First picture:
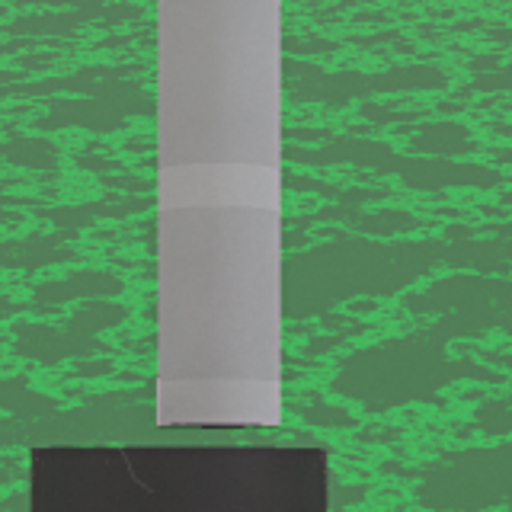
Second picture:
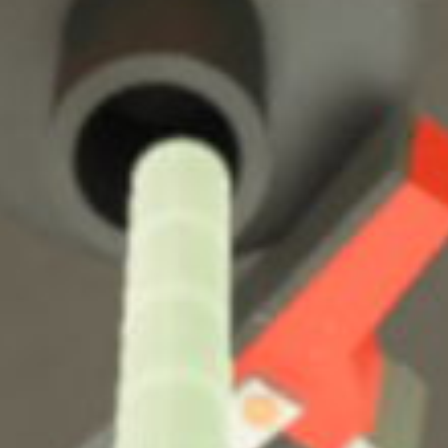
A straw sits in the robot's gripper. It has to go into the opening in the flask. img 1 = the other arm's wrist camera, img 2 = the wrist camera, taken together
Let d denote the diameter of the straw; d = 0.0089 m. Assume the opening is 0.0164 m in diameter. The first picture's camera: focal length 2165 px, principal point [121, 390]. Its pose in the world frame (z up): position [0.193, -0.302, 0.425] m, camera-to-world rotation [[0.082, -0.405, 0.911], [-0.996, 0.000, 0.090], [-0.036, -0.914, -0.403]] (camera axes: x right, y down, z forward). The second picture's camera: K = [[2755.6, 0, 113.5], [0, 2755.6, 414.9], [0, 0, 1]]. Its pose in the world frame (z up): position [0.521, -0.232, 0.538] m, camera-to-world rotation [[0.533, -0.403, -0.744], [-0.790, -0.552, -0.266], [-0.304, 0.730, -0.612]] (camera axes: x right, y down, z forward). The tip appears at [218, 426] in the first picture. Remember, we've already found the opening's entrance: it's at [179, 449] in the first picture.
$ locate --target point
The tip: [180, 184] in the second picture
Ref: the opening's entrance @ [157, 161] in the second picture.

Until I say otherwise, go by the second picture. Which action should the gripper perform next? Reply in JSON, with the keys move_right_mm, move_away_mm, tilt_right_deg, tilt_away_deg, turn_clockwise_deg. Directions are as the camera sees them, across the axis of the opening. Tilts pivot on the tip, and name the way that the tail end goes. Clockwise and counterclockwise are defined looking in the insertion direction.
{"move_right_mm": -2.4, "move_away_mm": -1.6, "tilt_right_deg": 0, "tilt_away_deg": 0, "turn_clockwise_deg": 0}
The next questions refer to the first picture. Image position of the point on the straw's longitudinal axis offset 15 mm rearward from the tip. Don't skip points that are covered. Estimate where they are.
[218, 221]
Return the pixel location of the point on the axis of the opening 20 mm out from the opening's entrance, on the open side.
[180, 177]
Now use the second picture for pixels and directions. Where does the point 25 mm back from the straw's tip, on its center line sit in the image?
[177, 297]
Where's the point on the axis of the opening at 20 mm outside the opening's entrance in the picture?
[152, 248]
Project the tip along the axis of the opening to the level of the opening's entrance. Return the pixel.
[181, 177]
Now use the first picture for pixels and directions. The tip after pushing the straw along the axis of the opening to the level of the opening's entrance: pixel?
[218, 449]
